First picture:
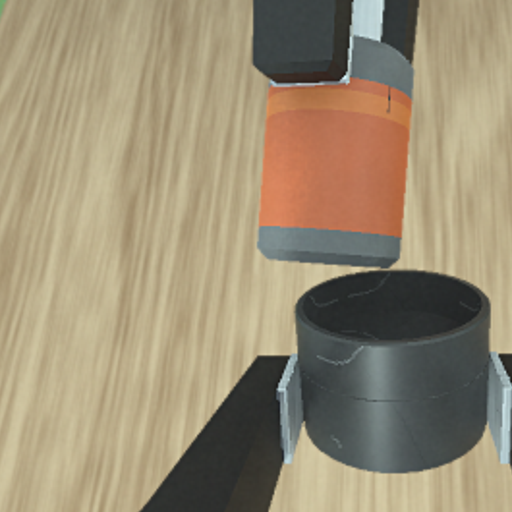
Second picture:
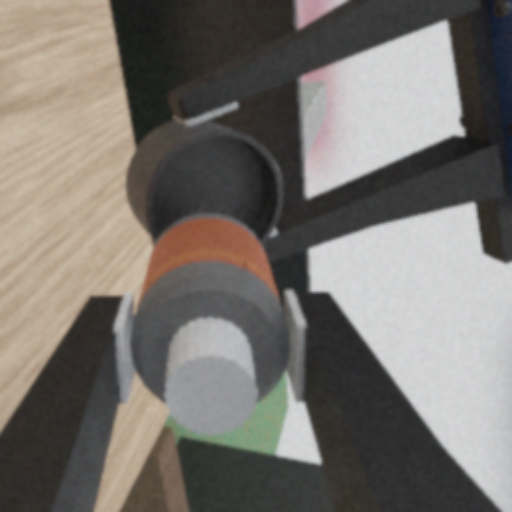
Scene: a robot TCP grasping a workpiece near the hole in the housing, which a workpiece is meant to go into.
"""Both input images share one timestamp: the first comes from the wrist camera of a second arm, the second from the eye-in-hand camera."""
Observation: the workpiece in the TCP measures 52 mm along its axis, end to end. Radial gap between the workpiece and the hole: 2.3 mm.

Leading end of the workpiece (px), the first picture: (328, 263)
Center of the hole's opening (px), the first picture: (391, 300)
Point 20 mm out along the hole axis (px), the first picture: (388, 192)
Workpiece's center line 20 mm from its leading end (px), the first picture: (335, 161)
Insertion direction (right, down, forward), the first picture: [0.04, 0.95, 0.32]
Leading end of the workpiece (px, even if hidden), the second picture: (207, 266)
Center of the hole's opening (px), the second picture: (217, 203)
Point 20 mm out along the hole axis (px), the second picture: (250, 226)
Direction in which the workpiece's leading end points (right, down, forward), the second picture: [0.04, -0.29, 0.96]
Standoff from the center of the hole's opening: 4.6 mm
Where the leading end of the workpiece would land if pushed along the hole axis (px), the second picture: (201, 260)
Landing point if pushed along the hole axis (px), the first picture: (329, 285)

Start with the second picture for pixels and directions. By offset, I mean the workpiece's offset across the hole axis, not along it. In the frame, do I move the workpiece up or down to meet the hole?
up

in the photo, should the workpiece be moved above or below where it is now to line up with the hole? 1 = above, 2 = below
1

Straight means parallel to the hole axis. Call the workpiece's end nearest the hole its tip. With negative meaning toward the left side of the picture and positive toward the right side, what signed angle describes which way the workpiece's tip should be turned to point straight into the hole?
-19°

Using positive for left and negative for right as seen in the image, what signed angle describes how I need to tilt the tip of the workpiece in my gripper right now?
19°
